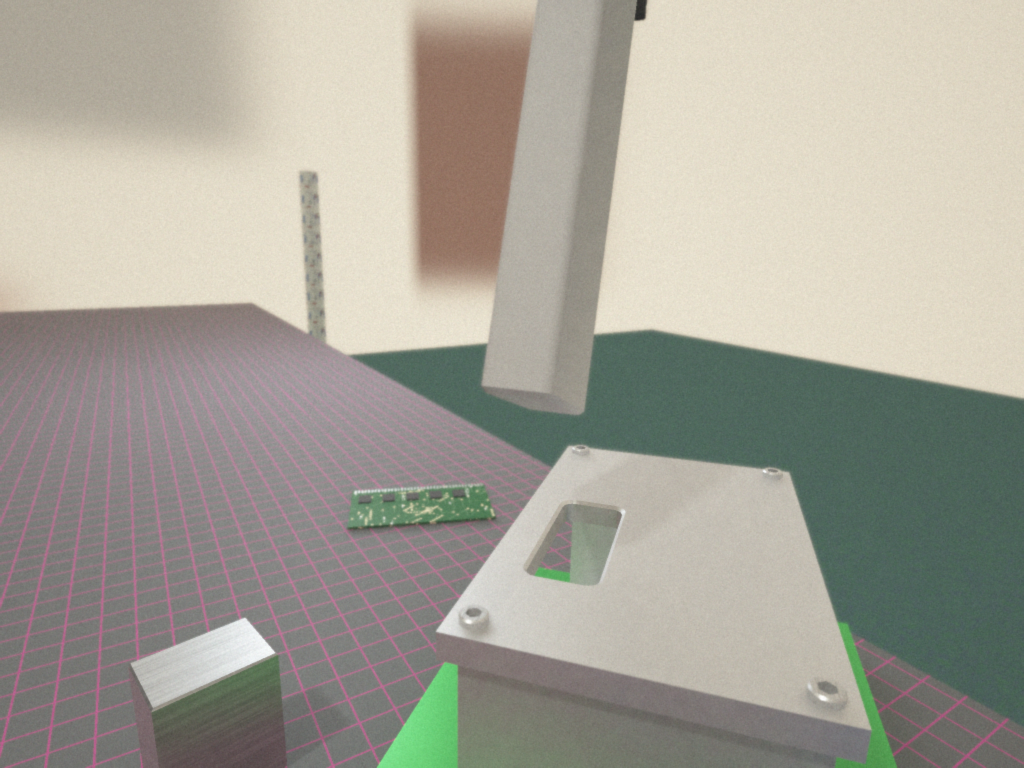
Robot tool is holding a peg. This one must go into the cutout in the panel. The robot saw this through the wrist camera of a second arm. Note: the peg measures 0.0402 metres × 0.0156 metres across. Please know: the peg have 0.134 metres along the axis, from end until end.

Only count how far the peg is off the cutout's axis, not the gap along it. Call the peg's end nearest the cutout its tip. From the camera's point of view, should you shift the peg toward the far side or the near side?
The far side

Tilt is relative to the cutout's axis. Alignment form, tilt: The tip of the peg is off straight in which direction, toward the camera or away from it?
The tip is off straight by 20° toward the camera.

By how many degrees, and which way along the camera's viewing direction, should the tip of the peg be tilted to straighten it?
20° away from the camera

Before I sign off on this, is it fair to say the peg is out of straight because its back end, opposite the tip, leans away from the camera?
Yes

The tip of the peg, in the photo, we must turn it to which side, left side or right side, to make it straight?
right

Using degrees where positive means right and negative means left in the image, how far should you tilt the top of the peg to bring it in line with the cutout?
-5°

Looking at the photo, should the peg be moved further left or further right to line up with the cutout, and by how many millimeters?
Further right, 11.2 mm

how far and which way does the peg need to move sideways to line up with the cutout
11.2 mm right
